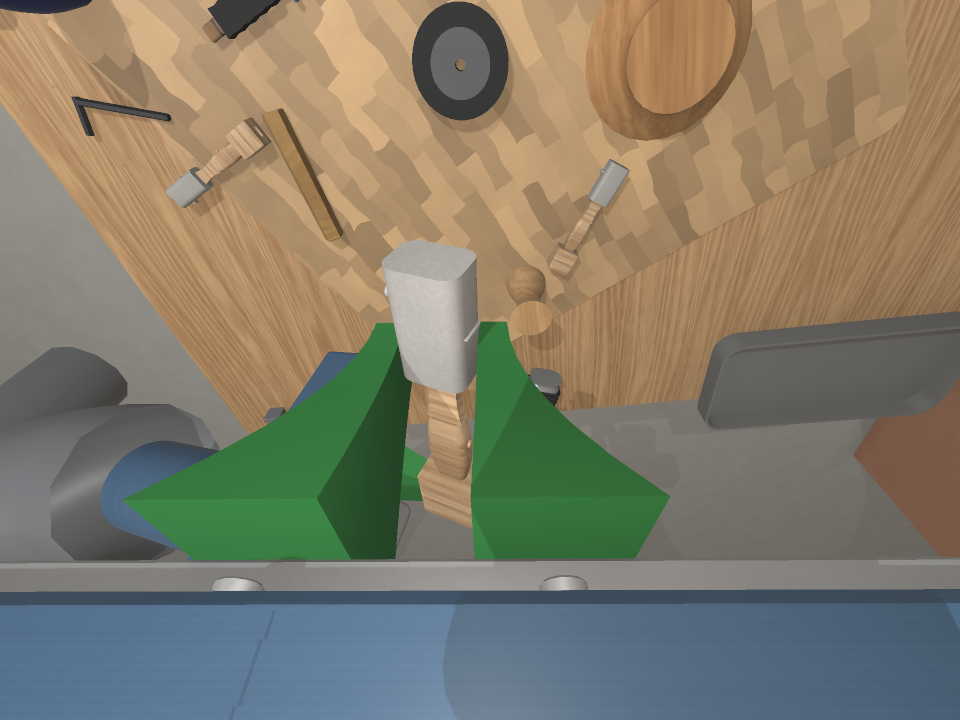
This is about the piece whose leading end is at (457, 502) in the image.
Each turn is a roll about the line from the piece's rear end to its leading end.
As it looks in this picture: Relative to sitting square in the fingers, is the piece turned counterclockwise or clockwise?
Clockwise
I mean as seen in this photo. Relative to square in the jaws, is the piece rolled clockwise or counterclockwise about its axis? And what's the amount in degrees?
Clockwise, 23 degrees
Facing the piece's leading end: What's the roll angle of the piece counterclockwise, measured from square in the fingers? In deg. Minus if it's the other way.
23
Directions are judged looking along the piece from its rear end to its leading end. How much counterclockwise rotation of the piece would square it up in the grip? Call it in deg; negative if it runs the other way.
23
